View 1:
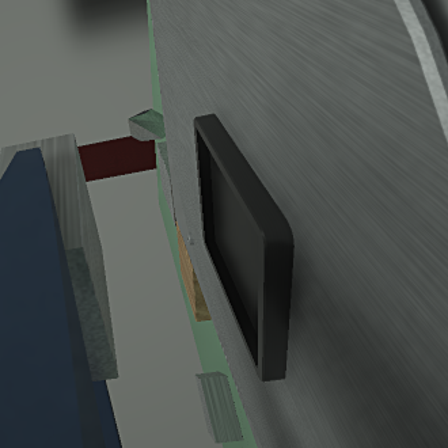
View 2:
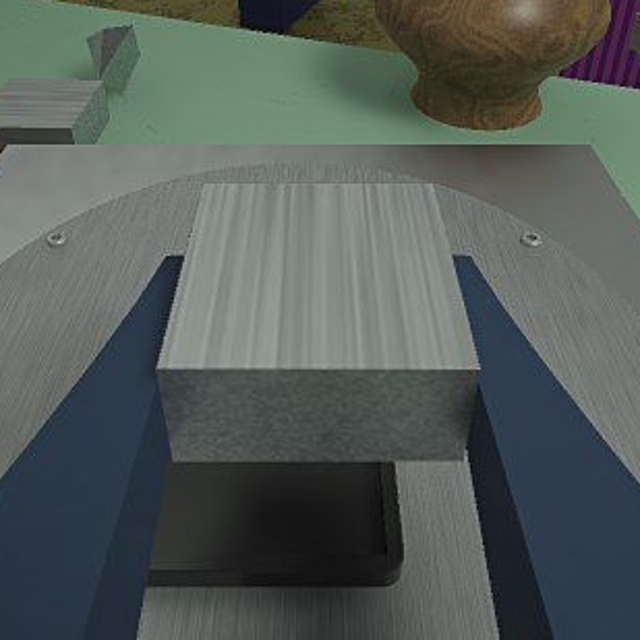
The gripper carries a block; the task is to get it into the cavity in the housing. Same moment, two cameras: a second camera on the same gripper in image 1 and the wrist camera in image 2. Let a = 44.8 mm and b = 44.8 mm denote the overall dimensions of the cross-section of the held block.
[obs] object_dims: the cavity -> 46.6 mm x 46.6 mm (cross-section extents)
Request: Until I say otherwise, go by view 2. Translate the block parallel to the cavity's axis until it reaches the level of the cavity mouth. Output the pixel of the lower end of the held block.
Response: (318, 463)
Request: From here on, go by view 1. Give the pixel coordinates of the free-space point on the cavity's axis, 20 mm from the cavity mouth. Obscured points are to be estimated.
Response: (151, 252)
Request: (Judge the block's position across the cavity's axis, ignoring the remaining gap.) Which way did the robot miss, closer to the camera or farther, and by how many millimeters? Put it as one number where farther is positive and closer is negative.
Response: -10.9 mm
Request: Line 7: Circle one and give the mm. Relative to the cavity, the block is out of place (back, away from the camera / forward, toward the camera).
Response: Forward, toward the camera, 10.9 mm
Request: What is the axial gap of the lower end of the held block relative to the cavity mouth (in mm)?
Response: 34.6 mm
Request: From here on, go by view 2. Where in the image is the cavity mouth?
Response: (269, 441)
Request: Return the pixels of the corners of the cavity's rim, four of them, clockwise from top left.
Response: (180, 356), (370, 356), (387, 553), (137, 553)
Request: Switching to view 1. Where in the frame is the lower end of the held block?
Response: (95, 247)
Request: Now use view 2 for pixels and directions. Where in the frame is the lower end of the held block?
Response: (318, 348)
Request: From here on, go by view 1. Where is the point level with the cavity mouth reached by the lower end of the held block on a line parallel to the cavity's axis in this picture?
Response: (229, 224)
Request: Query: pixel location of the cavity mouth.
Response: (224, 240)
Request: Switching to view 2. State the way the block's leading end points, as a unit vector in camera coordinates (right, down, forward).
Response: [0.00, 0.85, 0.52]
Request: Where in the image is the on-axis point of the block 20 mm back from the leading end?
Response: (318, 265)
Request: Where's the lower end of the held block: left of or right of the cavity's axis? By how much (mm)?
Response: Right, 10.1 mm
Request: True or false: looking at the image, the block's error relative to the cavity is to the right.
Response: True
